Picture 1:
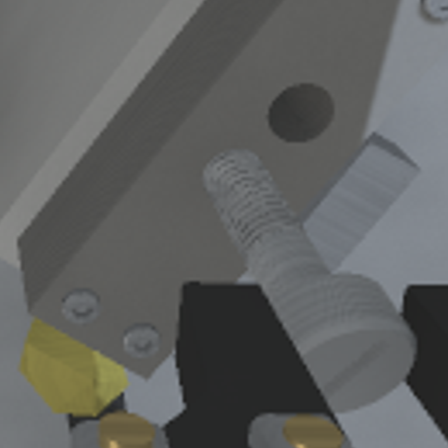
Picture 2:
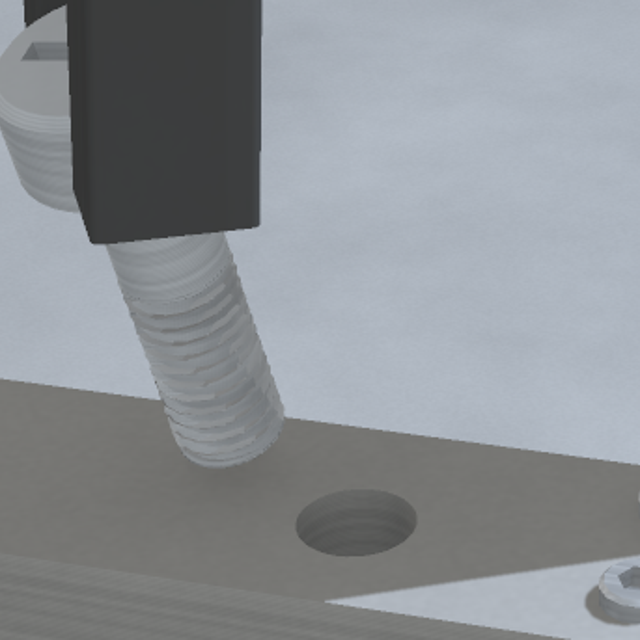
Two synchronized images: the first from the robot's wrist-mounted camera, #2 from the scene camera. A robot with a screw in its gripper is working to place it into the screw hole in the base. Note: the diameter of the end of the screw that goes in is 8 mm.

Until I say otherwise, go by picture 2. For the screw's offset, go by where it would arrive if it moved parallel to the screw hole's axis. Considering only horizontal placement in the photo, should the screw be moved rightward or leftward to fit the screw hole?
It should be moved rightward.
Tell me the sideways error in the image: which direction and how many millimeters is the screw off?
Left, 8.2 mm
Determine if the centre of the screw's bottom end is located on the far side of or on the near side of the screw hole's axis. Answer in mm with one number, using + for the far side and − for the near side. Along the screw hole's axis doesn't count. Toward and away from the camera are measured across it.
7.7
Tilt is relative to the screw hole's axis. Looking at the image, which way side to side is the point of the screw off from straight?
Right
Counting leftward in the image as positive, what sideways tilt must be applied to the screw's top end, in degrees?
-11°
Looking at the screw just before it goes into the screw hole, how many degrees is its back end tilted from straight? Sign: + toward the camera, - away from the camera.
+10°
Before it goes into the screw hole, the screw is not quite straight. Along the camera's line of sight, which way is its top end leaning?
Toward the camera
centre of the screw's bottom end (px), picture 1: (230, 171)
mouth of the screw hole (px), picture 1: (300, 113)
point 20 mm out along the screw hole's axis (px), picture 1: (357, 183)
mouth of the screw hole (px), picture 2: (356, 522)
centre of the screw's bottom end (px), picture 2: (232, 431)
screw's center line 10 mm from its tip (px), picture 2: (195, 326)
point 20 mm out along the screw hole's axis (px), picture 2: (343, 266)
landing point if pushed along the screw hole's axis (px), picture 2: (235, 471)
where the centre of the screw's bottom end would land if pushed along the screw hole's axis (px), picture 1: (224, 160)
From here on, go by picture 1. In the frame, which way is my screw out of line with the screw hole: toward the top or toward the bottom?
bottom
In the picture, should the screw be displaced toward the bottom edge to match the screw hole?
No
